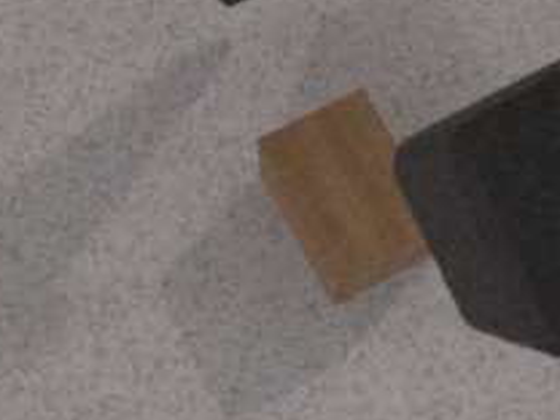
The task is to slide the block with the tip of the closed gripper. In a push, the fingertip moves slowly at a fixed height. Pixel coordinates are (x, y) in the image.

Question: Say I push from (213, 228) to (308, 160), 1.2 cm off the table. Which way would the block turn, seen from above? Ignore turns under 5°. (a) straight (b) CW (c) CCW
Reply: b
